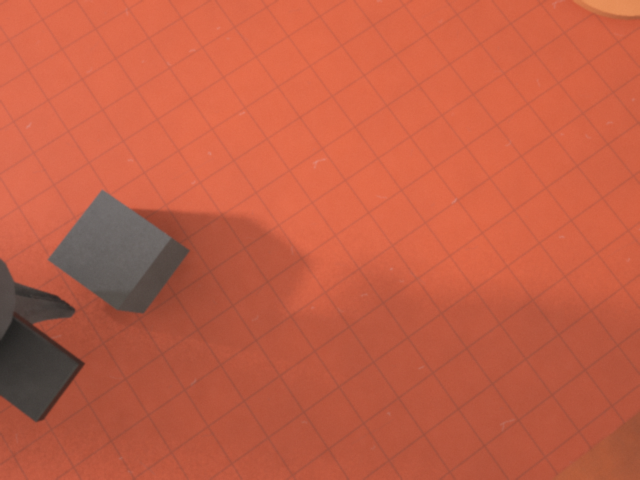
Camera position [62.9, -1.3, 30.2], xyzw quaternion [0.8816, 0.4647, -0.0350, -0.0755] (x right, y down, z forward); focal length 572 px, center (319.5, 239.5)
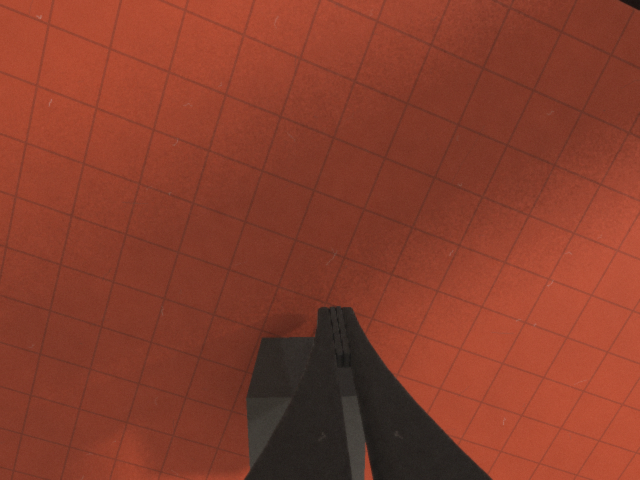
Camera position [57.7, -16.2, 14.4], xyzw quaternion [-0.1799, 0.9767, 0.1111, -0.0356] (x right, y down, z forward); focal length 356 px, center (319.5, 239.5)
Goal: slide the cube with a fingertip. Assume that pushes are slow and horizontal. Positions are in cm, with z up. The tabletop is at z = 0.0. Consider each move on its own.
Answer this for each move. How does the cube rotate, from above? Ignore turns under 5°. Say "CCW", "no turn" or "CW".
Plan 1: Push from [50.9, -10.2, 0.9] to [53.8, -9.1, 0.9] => CCW
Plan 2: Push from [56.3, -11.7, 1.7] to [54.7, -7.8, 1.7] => no turn
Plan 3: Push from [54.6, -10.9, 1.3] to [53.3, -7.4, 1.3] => CW
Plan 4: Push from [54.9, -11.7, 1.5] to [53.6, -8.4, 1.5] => CW
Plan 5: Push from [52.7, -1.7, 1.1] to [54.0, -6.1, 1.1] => no turn
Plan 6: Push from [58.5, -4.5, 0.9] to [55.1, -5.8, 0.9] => CCW
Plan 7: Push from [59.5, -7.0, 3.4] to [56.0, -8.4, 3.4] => CW
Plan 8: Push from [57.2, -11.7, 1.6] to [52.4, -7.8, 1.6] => CW
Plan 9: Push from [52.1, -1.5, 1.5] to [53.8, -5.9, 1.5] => no turn
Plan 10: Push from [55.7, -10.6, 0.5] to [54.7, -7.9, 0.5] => no turn
